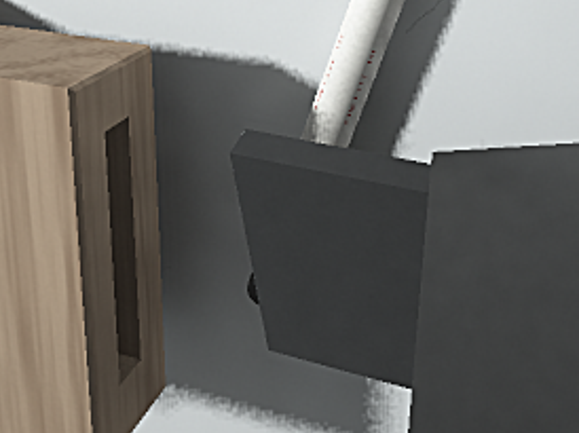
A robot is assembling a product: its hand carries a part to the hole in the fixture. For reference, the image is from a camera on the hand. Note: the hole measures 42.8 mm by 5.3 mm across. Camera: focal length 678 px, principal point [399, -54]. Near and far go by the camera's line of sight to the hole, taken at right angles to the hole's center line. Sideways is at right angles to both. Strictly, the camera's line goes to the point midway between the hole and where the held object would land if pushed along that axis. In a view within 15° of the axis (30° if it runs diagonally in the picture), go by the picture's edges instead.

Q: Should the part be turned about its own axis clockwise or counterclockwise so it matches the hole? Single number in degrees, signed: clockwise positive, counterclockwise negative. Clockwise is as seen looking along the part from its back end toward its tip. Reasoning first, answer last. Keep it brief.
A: Across its tip, its midline runs from [249, 261] to [263, 235]
Matched to the hole, that would run from [249, 257] to [263, 239]
So it's rolled about 17° counterclockwise
Final answer: 17

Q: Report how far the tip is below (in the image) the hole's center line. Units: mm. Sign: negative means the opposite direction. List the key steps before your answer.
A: Tip at [256, 248], hole at [124, 253]
Gap along the axis ≈ 22.0 mm
Pushed straight in, it lands at [126, 220]
Its miss has a component of 32.7 px up in the image
Scale that way ≈ 7.35 px/mm
Offset = 32.7 / 7.35 = 4.4 mm
Final answer: -4.4

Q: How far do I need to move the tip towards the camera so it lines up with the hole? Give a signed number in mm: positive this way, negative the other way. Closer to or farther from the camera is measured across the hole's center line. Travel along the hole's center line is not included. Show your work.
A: Tip at [256, 248], hole at [124, 253]
Gap along the axis ≈ 22.0 mm
Pushed straight in, it lands at [126, 220]
Its miss has a component of 8.8 px closer to the camera
Scale that way ≈ 3.54 px/mm
Offset = 8.8 / 3.54 = 2.5 mm
Final answer: -2.5

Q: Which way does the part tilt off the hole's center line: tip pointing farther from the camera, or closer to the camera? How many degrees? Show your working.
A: Tip at [256, 248]
20 mm back along its center line: [388, 279]
If it were straight, that would be at [388, 276]
The difference has a component of 0.5 px farther from the camera
At about 1.51 px/mm, that's 0.5 / 1.51 = 0.3 mm
Its back end leans asin(0.3 / 20) = 1° that way, so its tip points closer to the camera
Final answer: Closer, 1 degree

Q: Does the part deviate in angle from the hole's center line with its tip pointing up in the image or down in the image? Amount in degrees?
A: Up, 1 degree
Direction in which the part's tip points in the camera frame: [-0.96, -0.10, 0.25]
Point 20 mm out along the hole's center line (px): [241, 279]
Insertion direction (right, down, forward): [-0.96, -0.08, 0.25]
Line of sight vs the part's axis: 69 degrees
